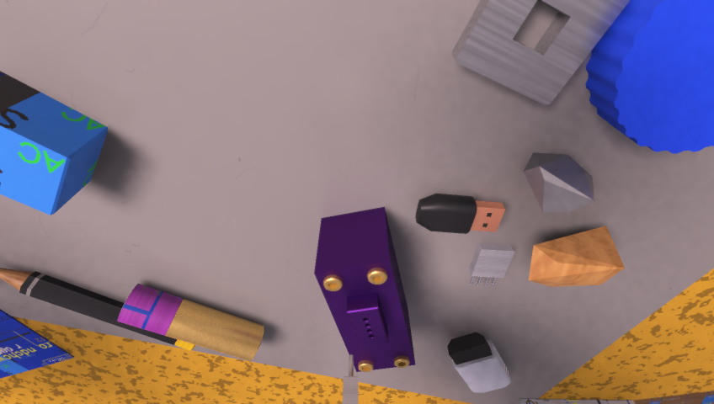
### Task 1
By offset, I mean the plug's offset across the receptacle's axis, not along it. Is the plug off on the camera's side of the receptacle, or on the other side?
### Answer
the camera's side
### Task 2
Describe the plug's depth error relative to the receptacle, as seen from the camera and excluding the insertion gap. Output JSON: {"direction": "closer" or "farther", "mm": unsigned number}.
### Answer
{"direction": "closer", "mm": 3.0}
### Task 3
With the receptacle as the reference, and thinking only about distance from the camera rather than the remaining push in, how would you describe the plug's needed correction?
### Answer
Further from the camera
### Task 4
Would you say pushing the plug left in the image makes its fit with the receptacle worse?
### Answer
Yes
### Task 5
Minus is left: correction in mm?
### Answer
6.1 mm
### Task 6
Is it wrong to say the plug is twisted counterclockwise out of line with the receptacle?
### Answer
Yes
